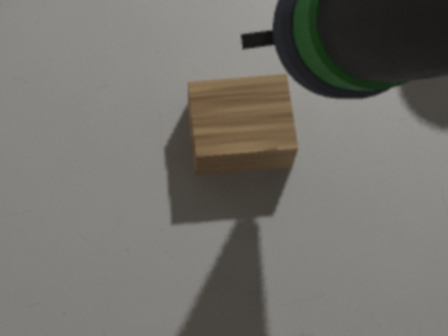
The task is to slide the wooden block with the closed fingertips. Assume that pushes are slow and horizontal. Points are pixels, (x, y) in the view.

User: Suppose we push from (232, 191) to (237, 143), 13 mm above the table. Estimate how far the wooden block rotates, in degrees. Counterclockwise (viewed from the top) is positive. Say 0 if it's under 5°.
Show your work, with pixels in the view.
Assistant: In the view, it goes mostly up.
The center of mass is at (240, 124).
The push's line passes through the center of mass.
Pushing up, through the center of mass, slides it with almost no turn.
Answer: 0
